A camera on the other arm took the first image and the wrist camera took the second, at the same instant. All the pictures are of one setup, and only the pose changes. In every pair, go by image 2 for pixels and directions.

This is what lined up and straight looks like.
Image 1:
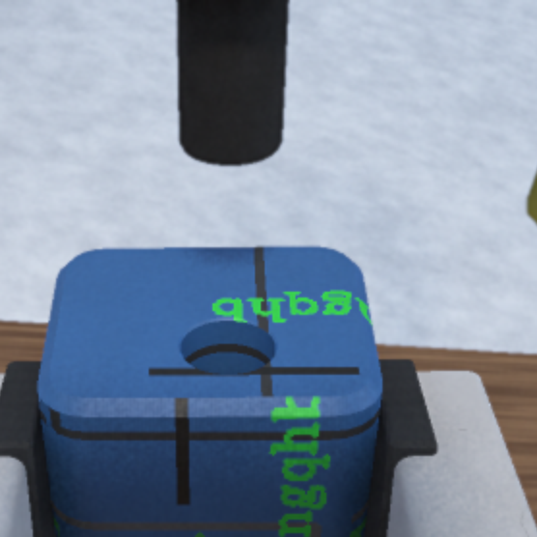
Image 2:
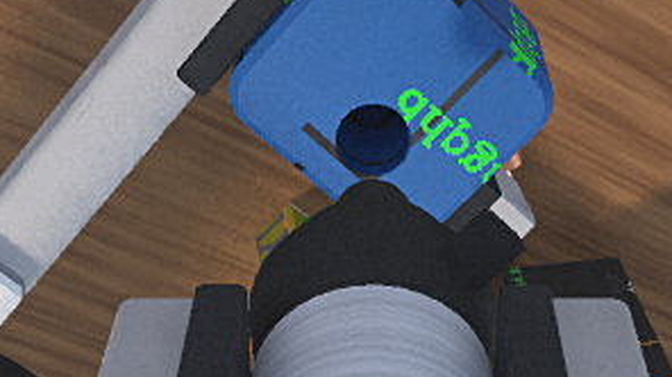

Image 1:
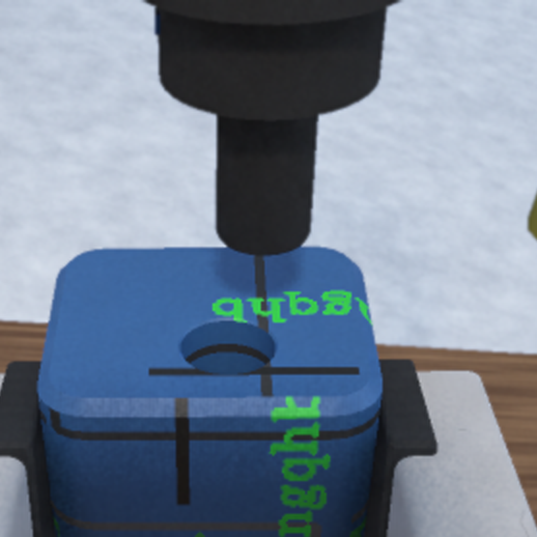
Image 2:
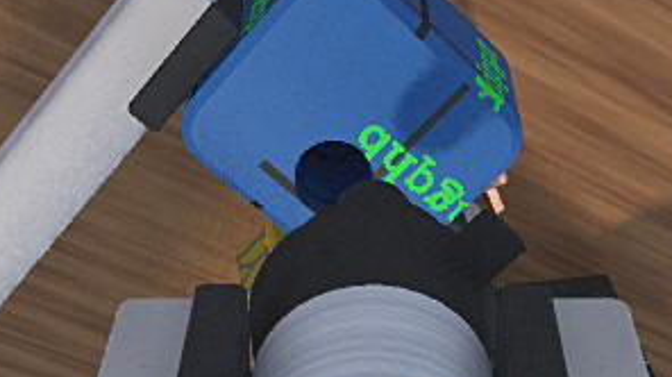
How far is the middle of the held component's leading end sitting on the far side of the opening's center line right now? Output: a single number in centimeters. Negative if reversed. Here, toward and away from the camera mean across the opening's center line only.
0.0
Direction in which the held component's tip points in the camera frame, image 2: [0.03, -0.61, 0.79]
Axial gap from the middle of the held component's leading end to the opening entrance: 1.1 cm

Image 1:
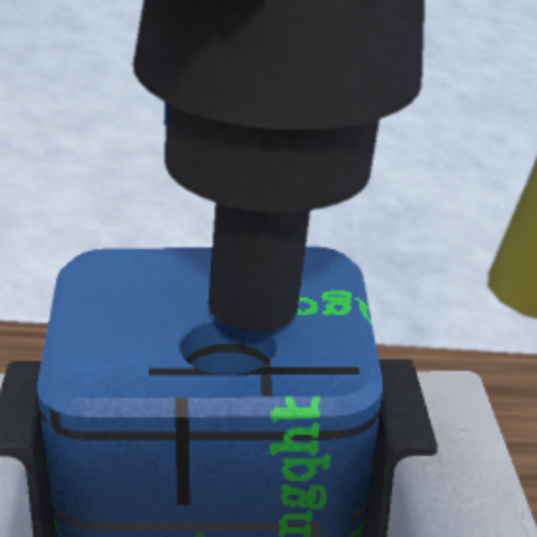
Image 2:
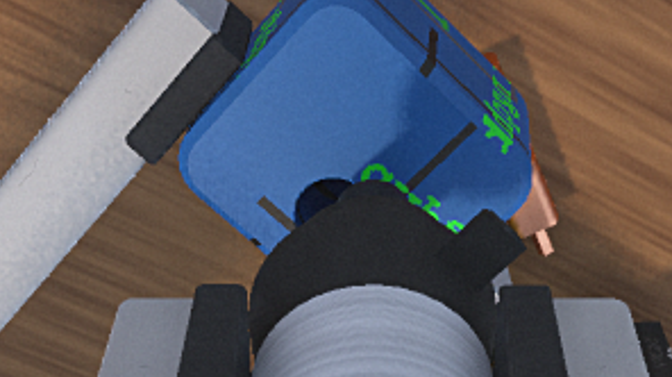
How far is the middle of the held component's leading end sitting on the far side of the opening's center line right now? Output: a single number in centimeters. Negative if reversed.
-0.2
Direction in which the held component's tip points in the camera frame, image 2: [0.03, -0.61, 0.79]
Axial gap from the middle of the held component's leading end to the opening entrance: 0.2 cm

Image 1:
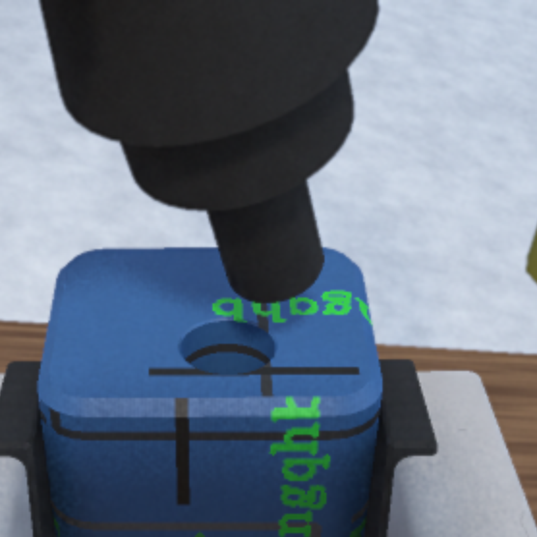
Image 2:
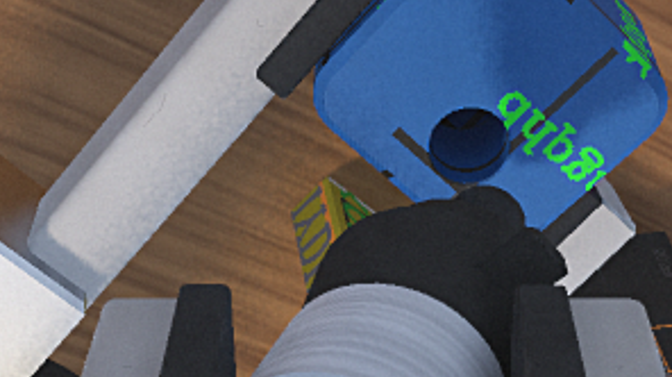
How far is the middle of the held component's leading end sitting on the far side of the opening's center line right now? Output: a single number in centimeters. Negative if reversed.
+0.5
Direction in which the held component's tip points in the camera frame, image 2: [0.33, -0.58, 0.74]
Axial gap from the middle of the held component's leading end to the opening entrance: 1.0 cm

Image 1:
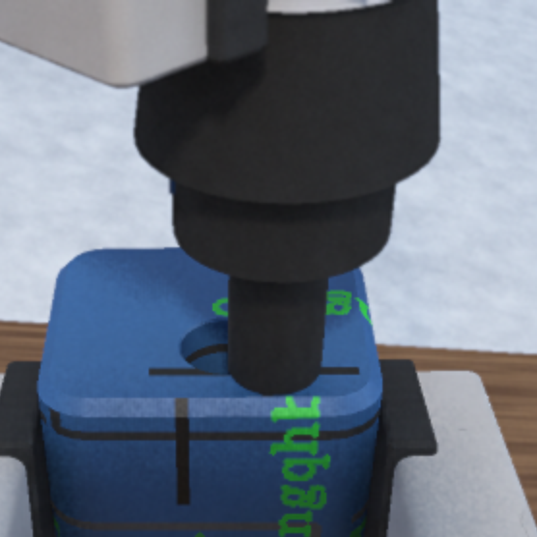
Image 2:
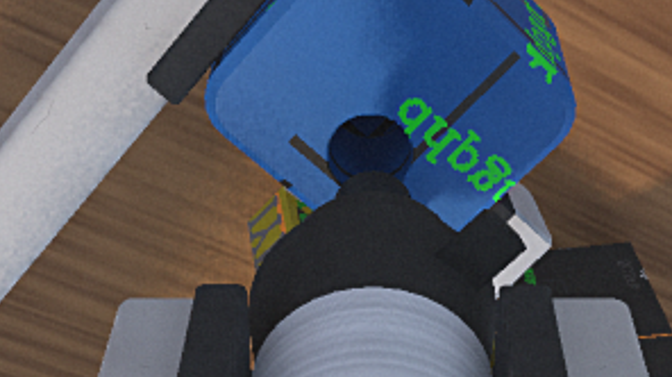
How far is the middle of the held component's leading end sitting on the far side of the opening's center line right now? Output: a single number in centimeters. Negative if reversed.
+0.7
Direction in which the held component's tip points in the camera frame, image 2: [0.03, -0.64, 0.77]
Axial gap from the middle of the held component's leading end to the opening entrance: 0.0 cm

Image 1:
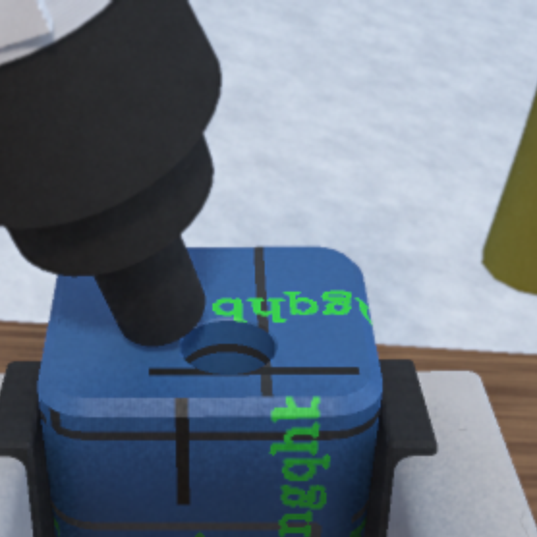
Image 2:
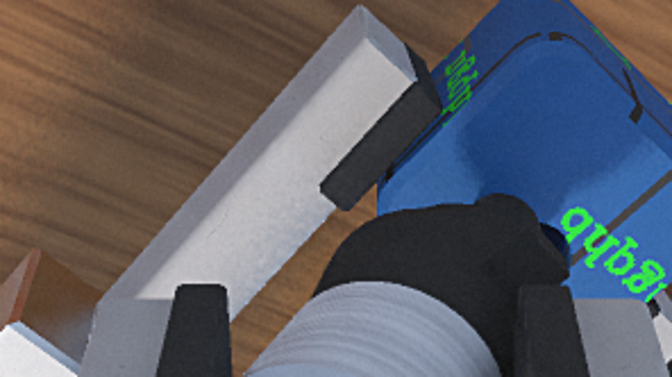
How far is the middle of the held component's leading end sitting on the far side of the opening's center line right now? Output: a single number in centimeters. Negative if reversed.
-0.6
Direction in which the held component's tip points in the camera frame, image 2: [0.38, -0.55, 0.74]
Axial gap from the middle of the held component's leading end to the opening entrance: 0.3 cm
